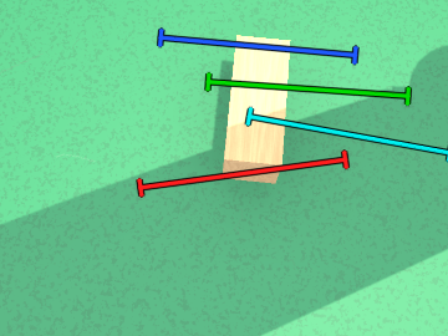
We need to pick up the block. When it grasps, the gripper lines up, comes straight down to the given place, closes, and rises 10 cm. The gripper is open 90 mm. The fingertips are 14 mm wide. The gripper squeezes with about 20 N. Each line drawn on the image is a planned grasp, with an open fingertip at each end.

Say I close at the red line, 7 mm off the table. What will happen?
It's held firmly, and lifts cleanly.
